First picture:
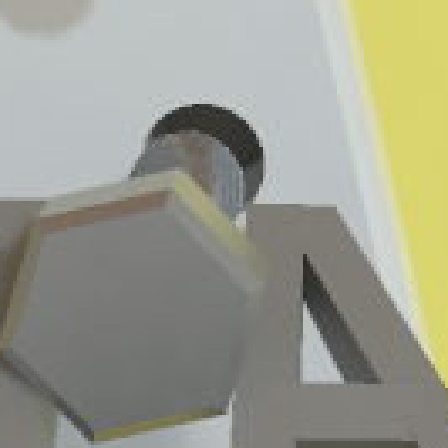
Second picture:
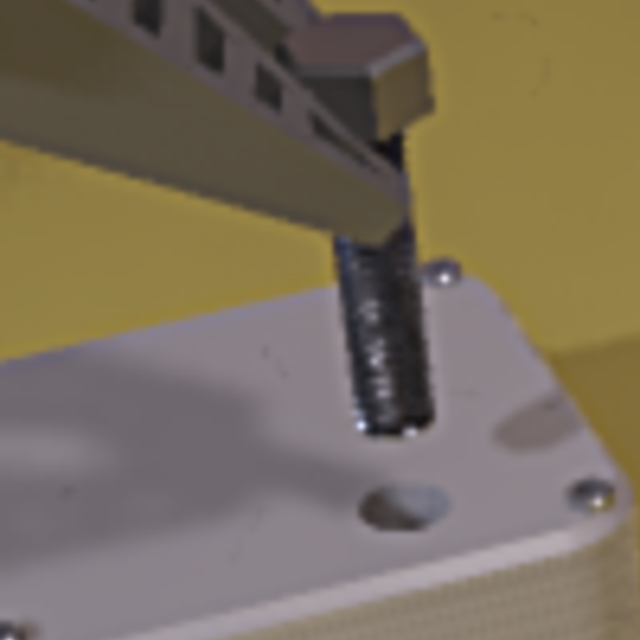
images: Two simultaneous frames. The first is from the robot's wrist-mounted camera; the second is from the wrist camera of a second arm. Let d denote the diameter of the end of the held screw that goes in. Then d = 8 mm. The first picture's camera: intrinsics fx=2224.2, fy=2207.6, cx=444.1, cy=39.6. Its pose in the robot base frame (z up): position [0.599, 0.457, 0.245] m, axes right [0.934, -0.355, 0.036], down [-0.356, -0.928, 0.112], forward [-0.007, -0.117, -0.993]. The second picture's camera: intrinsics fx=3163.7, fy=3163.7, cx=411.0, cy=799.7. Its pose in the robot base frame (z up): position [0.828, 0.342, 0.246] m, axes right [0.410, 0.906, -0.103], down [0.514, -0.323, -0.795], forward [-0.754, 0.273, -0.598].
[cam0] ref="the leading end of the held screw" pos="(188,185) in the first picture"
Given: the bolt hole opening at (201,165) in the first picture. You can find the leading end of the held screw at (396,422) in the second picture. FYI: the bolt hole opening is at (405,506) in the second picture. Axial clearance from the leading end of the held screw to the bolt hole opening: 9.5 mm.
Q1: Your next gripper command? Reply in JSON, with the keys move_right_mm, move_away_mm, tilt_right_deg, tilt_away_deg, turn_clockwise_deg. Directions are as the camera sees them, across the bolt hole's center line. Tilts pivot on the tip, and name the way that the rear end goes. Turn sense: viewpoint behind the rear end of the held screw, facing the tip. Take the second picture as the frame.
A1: {"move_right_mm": -0.2, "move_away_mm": -0.3, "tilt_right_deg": 0, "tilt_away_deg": 0, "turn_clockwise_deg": 0}
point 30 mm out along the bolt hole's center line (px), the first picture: (165,248)
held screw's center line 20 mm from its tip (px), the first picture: (163,244)
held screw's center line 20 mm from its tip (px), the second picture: (373,236)
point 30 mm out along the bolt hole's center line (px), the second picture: (371,232)
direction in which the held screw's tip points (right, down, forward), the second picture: [0.10, 0.79, 0.60]
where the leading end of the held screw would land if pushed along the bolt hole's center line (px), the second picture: (406,505)
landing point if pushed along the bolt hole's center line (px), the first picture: (198,163)
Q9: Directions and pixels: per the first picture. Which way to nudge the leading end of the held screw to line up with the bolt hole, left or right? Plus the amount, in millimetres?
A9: 0.3 mm right
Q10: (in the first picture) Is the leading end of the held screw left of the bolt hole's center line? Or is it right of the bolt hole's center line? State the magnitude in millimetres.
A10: 0.3 mm left
